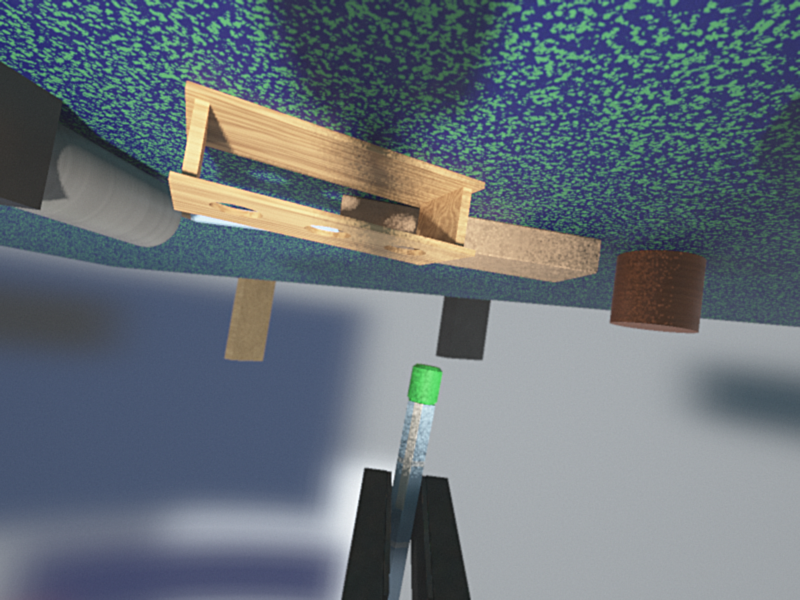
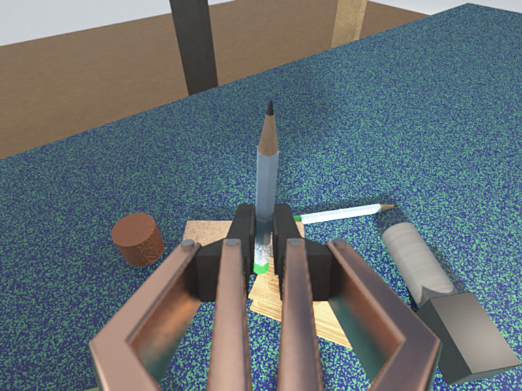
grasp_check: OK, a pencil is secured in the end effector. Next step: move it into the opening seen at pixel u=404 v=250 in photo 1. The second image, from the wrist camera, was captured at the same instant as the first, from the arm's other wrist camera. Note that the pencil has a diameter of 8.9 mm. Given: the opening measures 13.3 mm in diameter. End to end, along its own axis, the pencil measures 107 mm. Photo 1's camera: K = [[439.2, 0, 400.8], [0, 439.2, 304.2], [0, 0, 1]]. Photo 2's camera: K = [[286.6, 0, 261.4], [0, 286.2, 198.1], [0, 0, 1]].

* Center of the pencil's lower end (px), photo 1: (428, 365)
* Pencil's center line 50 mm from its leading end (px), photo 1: (395, 539)
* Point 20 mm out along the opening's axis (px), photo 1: (395, 314)
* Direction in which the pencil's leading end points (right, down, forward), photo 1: [0.19, -0.98, 0.06]
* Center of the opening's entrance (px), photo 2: (277, 284)
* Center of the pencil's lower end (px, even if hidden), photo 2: (260, 268)
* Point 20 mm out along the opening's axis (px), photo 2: (278, 269)
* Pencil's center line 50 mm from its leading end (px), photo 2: (264, 213)
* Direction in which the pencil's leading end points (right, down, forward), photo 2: [-0.03, 0.69, 0.72]
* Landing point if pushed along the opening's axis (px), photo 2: (261, 293)
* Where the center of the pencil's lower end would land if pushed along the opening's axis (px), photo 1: (444, 252)
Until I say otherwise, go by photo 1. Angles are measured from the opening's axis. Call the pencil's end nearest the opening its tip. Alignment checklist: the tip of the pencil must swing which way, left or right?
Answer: left
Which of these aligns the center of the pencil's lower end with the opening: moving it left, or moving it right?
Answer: Left
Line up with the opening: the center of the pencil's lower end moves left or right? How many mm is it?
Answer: Left, 12.0 mm
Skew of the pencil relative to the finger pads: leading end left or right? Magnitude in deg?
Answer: Right, 2.4°
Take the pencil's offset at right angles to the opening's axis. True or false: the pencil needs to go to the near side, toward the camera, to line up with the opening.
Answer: False
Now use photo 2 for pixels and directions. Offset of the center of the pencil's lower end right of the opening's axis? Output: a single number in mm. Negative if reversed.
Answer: -11.0
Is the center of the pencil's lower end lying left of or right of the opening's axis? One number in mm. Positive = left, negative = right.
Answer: 11.0
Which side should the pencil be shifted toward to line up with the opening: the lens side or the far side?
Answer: the far side
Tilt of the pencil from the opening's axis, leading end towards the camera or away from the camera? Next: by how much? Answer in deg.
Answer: Towards, 0.3°
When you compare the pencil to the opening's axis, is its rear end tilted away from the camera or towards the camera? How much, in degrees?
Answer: Away, 0.3°
